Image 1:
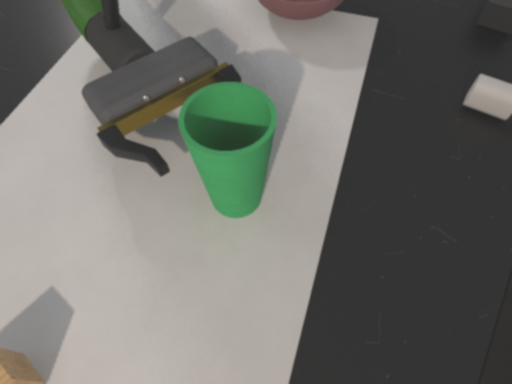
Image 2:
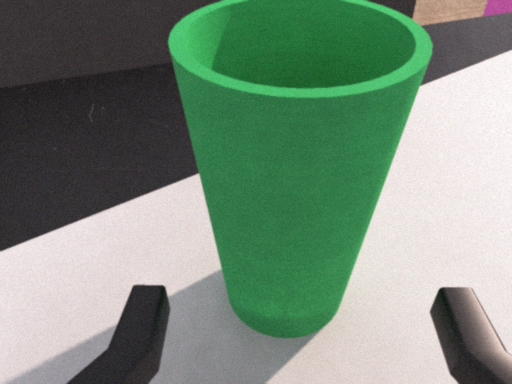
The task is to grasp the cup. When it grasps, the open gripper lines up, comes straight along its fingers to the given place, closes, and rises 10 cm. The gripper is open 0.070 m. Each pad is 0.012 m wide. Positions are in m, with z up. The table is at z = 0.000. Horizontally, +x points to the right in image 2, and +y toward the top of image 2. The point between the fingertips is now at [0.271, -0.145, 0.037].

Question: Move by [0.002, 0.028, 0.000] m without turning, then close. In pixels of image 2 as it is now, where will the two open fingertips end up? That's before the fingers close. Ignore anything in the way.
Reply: [186, 226] and [412, 227]

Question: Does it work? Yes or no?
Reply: Yes

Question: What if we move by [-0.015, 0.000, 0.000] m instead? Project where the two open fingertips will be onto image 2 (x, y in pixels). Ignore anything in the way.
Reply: [110, 298] and [375, 301]

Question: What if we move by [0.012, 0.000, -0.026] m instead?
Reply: [220, 349] and [453, 352]

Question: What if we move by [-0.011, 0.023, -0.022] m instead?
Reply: [154, 282] and [364, 283]

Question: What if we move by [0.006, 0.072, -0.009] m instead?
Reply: [214, 162] and [390, 163]

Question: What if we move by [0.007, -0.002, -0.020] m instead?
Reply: [201, 347] and [444, 349]

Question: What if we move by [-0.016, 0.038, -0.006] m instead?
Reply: [140, 216] and [349, 217]

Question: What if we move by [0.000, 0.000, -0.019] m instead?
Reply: [176, 338] and [417, 340]
